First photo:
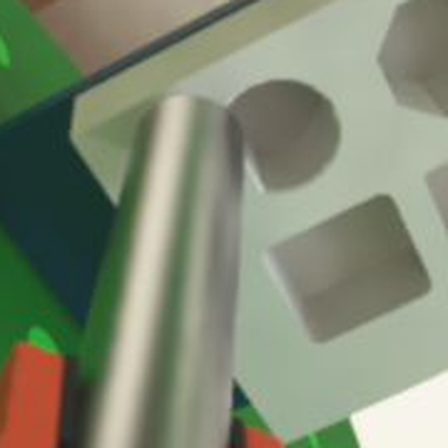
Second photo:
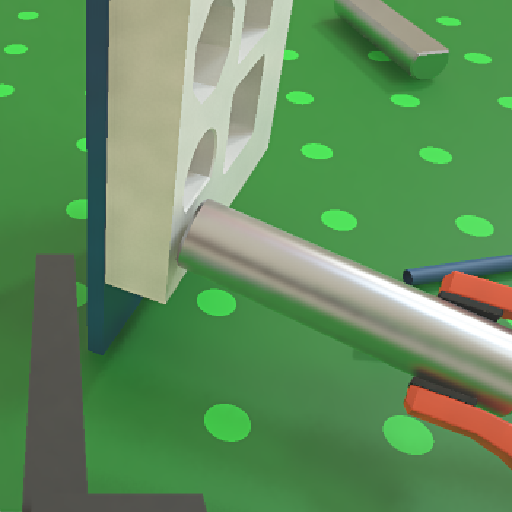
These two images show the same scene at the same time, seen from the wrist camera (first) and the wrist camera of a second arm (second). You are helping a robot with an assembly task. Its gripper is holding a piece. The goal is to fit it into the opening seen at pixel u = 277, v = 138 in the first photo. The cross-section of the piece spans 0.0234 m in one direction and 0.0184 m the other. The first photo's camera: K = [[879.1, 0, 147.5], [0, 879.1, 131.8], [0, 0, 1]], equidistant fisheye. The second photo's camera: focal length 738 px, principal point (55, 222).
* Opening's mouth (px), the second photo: (200, 171)
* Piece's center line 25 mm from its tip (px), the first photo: (180, 211)
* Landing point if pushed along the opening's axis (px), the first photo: (190, 137)
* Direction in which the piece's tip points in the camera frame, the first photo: [0.12, -0.51, 0.85]
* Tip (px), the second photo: (190, 231)
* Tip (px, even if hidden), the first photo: (190, 141)
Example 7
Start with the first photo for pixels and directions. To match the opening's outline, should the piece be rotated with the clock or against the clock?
with
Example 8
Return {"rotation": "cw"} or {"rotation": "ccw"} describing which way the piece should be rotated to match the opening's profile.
{"rotation": "cw"}
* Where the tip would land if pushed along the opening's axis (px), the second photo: (185, 229)
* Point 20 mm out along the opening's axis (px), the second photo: (263, 188)
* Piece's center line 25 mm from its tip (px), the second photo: (265, 265)
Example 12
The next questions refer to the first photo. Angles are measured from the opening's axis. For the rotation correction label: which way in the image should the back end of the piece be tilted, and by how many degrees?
Right, 9°
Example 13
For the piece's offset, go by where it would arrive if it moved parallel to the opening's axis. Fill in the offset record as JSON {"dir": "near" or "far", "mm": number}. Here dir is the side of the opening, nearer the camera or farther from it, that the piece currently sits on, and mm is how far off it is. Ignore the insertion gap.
{"dir": "near", "mm": 5.0}
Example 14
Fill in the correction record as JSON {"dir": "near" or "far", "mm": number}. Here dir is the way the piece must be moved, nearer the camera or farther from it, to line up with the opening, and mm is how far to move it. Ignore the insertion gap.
{"dir": "far", "mm": 5.0}
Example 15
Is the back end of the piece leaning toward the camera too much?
No
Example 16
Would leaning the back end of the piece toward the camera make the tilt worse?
No
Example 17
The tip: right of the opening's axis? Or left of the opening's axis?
Left
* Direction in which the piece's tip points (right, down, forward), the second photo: [-0.86, -0.41, 0.31]
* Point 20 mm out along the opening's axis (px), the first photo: (292, 184)
